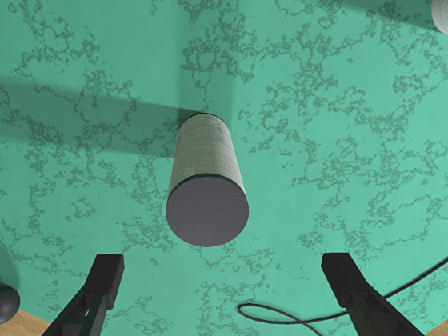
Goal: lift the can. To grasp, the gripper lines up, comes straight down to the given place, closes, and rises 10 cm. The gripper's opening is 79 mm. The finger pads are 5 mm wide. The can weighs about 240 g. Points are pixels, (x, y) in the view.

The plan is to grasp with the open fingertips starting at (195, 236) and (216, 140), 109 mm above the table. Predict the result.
It's held firmly, and lifts cleanly.
